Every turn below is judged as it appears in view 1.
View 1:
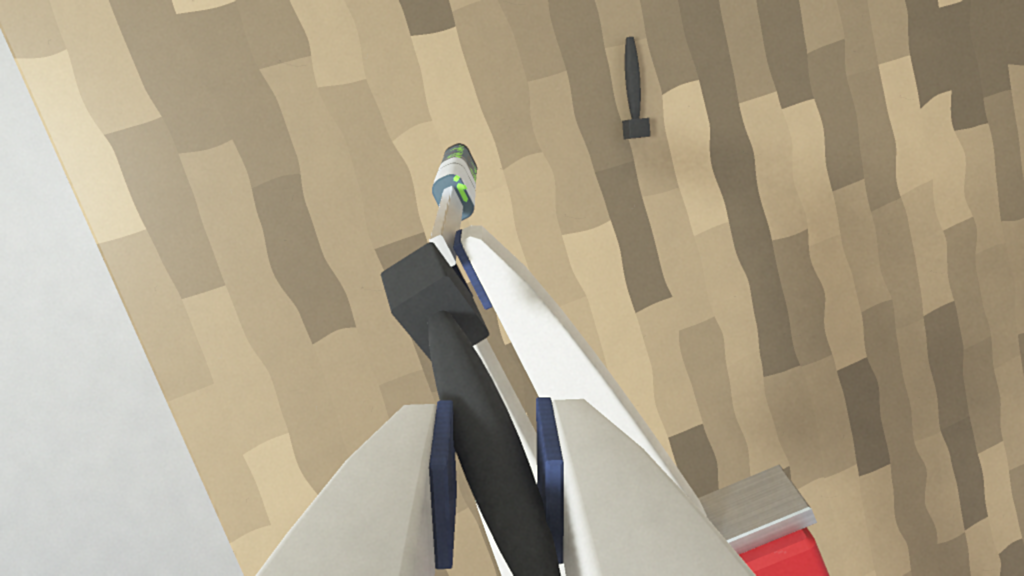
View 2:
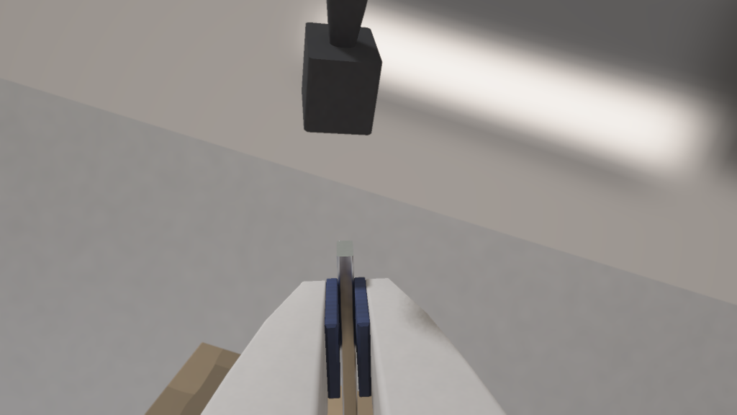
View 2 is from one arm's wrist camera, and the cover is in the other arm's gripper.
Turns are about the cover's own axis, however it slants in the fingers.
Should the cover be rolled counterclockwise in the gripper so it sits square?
no
